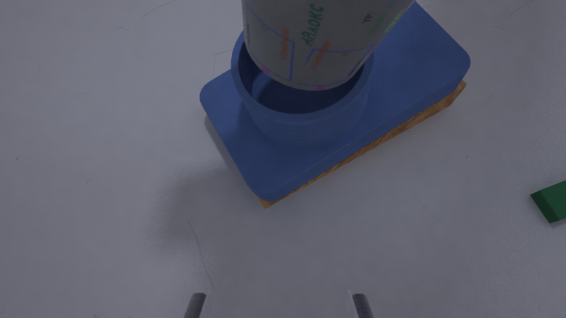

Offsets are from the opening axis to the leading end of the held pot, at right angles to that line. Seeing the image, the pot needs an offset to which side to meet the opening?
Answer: The left
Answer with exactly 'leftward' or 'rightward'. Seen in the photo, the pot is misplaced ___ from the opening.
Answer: rightward
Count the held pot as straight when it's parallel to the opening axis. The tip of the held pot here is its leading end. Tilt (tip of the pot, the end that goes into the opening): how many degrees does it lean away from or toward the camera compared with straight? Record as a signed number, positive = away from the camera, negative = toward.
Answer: -4°
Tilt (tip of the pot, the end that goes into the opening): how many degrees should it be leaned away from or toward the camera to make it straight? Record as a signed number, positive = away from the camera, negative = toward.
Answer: 4°
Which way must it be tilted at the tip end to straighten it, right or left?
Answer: right
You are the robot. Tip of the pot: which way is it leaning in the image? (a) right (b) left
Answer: b
